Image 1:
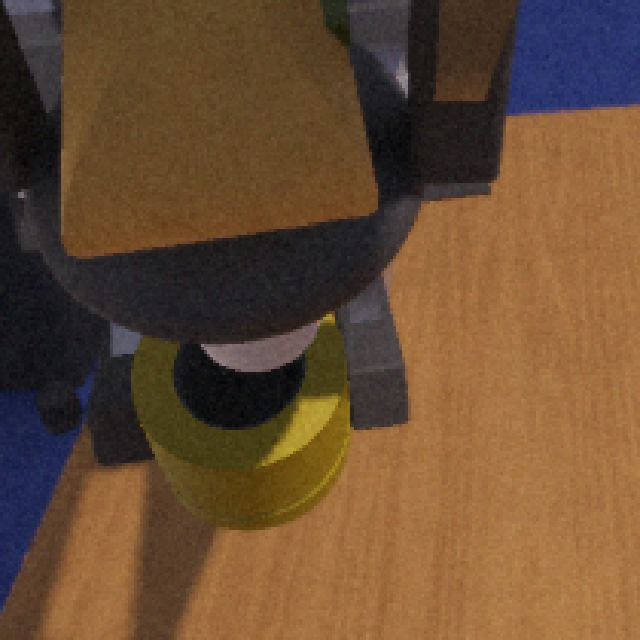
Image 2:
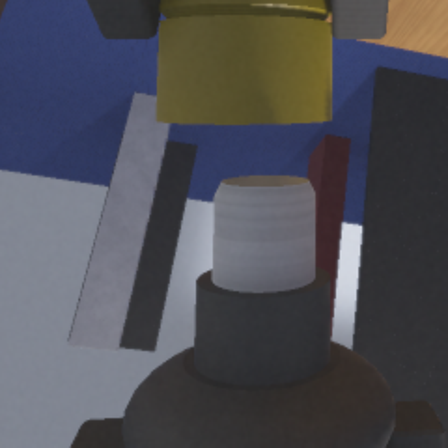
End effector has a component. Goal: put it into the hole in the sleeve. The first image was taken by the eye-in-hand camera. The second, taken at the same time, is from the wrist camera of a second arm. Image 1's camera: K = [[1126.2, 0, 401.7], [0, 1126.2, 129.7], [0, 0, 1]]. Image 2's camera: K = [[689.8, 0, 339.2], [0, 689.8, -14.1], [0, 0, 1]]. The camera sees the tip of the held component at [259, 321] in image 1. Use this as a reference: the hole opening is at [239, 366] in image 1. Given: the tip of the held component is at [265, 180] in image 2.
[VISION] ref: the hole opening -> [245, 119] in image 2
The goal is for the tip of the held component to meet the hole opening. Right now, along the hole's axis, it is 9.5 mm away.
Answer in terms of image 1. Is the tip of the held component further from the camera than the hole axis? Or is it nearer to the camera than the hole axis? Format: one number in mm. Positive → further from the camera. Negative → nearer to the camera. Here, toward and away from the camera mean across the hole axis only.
+0.6

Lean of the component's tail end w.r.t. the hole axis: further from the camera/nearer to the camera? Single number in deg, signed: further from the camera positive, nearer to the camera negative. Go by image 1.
0

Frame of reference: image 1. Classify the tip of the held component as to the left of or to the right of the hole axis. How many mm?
Right, 3.7 mm

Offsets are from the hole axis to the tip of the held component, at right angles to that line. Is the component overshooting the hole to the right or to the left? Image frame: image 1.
right

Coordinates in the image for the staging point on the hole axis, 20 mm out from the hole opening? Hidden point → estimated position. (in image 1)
[221, 290]

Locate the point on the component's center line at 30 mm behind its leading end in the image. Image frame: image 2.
[262, 381]

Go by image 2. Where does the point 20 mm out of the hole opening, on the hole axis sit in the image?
[242, 247]

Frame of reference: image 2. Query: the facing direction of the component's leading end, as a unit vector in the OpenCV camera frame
[0.00, -0.99, 0.14]

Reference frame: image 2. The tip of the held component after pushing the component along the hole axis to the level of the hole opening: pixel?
[266, 120]

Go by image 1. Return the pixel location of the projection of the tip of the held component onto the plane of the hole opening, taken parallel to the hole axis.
[266, 355]
